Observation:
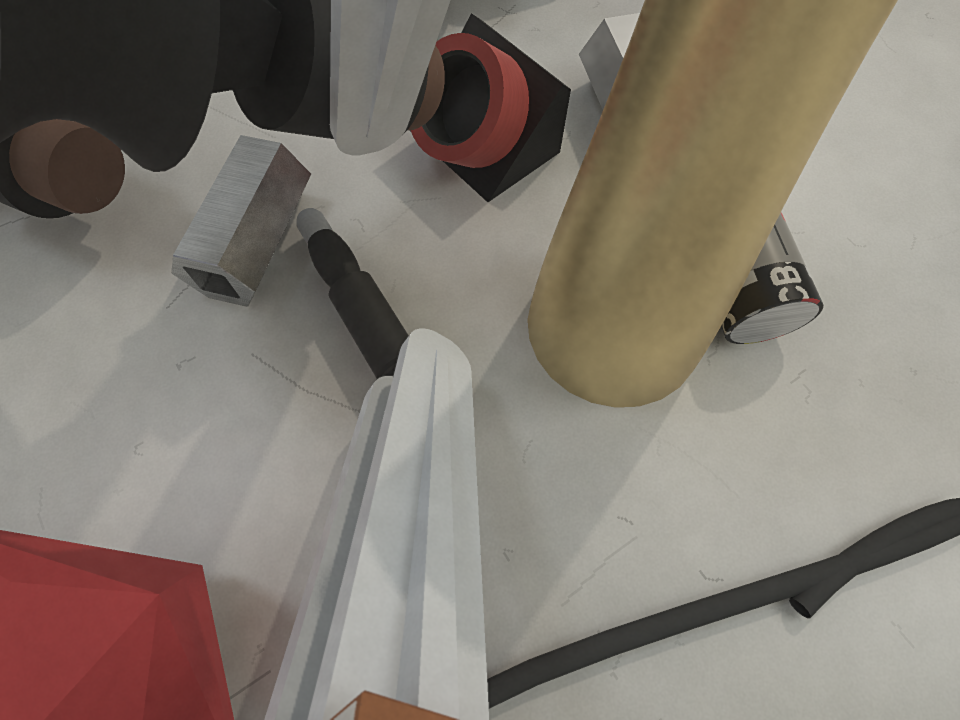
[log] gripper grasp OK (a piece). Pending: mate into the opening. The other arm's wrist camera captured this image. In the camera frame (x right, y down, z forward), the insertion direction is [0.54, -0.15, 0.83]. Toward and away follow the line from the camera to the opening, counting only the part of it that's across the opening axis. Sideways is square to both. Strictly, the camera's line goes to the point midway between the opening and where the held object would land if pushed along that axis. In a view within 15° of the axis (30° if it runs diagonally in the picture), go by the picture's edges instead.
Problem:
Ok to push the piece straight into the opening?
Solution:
Not yet. Swing the piece's rear end 5° toward the top of the picture and 5° nearer to the camera, pivoting on its tip. Then push it straight in.

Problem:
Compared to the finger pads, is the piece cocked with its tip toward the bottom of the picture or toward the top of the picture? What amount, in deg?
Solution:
1° down
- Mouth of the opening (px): [452, 98]
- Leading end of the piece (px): [413, 83]
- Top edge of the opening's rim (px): [466, 54]
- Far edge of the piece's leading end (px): [386, 72]
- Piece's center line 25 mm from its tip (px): [341, 64]
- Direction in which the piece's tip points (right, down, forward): [0.63, -0.18, 0.76]
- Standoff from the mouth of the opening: 18.9 mm
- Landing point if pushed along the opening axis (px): [452, 98]
